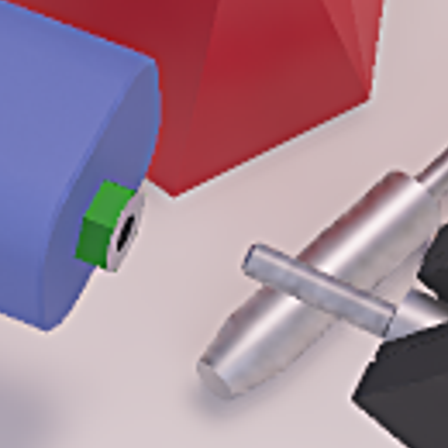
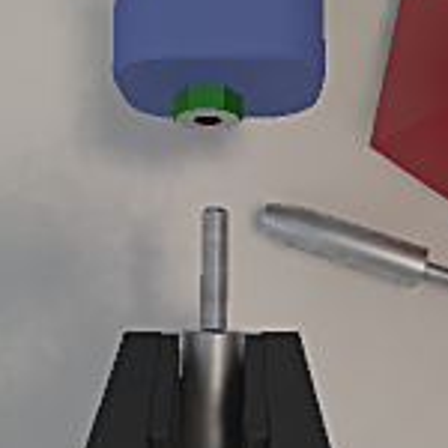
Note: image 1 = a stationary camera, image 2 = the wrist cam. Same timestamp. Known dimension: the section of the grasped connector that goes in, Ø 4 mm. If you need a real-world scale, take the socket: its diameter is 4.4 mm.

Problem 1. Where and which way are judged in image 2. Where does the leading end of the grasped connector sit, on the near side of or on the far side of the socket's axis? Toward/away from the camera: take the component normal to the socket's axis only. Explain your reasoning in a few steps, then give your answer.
Image 2: tip at [215, 208], socket at [207, 120]
Image 1: tip at [247, 256], socket at [125, 232]
Let g be the gap along the axis, d the offset away from image 2's camera, and s the offset to the right in image 2
s ≈ 1.3 mm
In image 2 it looks 12.6 mm out along the axis: 0.94 g + 0.33 d = 12.6
In image 1 it looks -2.5 mm across the axis (down is positive): 0.53 d - 0.85 s = -2.5
Solving: g = 14.3 mm, d = -2.6 mm
Final answer: near side
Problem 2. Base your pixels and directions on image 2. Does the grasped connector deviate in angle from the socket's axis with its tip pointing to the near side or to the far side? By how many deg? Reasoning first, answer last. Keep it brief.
If it were straight, the grasped connector would be seen about 78° from end-on
It's seen about 83° from end-on
Its tail end leans 83 - 78 = 5° to the far side, so its tip points to the near side
Final answer: 5° to the near side
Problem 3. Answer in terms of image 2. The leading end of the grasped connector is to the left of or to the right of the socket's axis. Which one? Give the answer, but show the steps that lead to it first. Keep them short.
Tip at [215, 208], socket at [207, 120]
Gap along the axis ≈ 14.3 mm
Pushed straight in, it lands at [216, 114]
Its miss has a component of 8.3 px right
Scale that way ≈ 6.63 px/mm
Offset = 8.3 / 6.63 = 1.3 mm
Final answer: right
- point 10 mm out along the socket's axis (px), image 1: [206, 264]
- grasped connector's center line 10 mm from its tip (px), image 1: [329, 294]
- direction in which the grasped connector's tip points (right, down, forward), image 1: [-0.90, -0.42, 0.15]
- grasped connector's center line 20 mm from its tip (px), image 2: [213, 345]
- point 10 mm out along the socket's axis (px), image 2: [207, 184]
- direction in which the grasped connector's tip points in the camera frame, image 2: [0.02, -1.00, 0.02]
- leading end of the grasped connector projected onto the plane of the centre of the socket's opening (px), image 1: [130, 210]
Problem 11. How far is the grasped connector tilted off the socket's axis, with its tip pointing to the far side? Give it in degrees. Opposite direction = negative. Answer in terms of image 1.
-4
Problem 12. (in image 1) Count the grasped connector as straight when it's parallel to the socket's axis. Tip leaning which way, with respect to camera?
Toward the camera.
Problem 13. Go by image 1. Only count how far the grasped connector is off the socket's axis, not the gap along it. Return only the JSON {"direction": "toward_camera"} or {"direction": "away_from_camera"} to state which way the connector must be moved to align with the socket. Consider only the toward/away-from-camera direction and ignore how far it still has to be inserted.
{"direction": "away_from_camera"}
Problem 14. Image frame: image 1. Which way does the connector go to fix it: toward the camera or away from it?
Away from the camera, 1.6 mm.
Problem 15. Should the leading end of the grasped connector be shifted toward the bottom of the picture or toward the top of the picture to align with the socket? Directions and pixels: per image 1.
down
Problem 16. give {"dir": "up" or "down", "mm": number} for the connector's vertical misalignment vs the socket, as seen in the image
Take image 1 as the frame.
{"dir": "up", "mm": 2.5}
